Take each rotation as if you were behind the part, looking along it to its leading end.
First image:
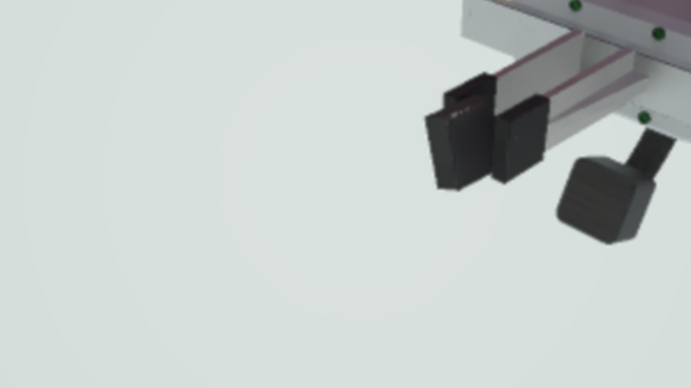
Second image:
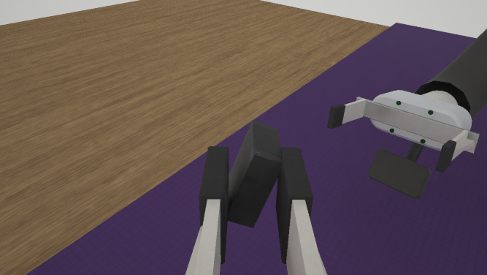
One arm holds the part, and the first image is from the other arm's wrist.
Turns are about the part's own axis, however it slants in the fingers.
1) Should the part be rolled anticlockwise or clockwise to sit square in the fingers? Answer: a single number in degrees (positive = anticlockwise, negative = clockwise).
20
